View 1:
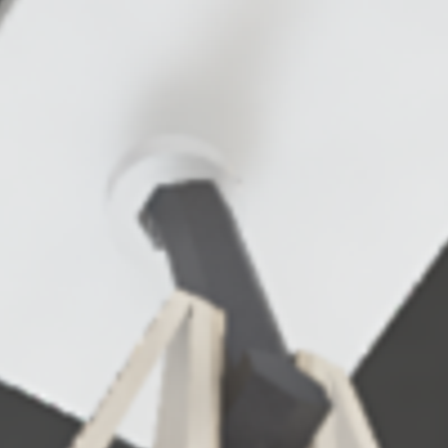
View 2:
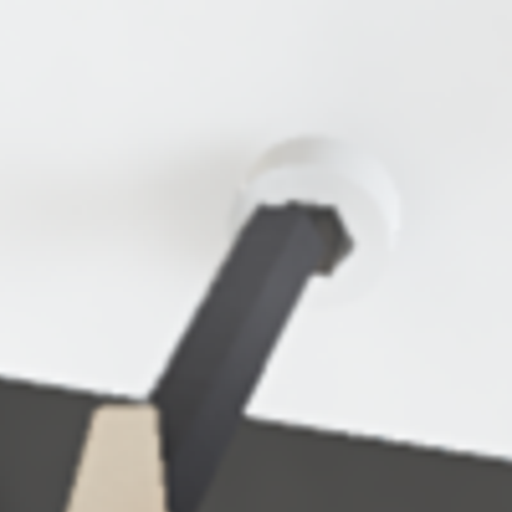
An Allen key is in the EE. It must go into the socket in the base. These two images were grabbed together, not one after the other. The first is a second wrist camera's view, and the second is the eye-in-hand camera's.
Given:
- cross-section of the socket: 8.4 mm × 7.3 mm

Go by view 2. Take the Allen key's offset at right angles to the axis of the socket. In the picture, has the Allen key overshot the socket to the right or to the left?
It has overshot to the left.
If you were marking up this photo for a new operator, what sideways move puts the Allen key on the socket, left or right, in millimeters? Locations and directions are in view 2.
Right, 2.2 mm
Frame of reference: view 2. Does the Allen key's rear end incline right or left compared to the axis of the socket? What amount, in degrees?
Left, 4.0 deg
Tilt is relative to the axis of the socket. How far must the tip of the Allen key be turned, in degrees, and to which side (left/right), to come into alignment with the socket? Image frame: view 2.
4.0 degrees, left
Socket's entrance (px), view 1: (176, 217)
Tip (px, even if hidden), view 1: (193, 210)
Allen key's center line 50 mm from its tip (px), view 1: (266, 429)
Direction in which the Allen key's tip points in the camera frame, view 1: [-0.16, -0.40, 0.90]
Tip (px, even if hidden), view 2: (282, 238)
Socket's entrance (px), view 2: (308, 239)
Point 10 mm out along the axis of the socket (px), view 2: (286, 302)
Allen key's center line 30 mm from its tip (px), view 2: (173, 444)
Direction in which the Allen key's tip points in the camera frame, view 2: [0.31, -0.61, 0.73]
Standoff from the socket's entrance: 1.5 mm
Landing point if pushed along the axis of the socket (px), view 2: (285, 228)
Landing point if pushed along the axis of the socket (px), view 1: (192, 204)
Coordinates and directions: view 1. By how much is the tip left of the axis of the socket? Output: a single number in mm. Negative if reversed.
-1.9
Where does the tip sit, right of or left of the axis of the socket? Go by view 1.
Right
